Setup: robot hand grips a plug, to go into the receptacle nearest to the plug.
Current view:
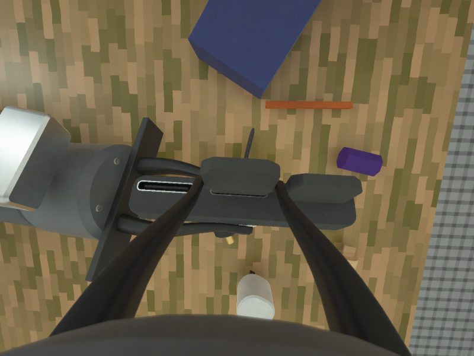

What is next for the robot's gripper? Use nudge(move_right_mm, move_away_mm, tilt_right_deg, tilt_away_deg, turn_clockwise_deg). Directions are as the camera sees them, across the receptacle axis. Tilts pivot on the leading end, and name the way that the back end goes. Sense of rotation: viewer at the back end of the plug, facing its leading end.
nudge(0.0, 0.0, 0, 0, 0)

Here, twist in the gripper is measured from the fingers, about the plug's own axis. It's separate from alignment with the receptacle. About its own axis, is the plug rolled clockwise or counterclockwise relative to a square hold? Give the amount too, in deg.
0 deg
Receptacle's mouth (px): [239, 191]
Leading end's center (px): [239, 190]
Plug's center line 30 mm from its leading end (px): [240, 171]
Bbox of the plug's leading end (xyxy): [211, 185, 266, 195]
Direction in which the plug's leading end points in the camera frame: [-0.01, 0.36, 0.93]
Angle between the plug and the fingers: 45 deg
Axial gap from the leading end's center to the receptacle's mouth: 1 mm
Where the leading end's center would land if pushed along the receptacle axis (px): [239, 191]
